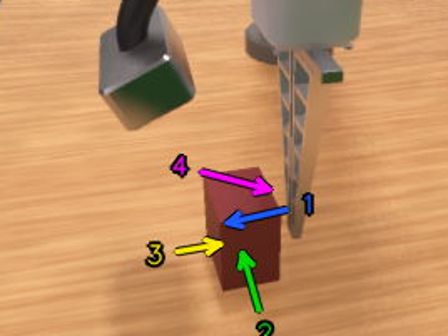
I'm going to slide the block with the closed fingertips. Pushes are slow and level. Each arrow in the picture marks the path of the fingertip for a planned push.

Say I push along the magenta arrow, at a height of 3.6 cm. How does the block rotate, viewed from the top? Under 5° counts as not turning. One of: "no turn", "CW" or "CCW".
CW

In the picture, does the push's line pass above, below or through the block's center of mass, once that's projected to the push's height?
Above it

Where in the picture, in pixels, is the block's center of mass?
(241, 227)

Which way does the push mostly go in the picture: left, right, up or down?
right

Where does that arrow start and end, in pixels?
From (202, 172) to (269, 189)
